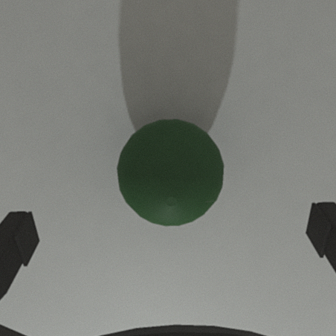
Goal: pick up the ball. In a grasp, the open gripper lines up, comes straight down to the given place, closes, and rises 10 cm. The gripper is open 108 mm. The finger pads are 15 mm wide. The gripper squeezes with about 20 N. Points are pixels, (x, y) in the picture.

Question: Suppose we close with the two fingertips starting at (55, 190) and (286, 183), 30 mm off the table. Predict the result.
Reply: It's held firmly, and lifts cleanly.
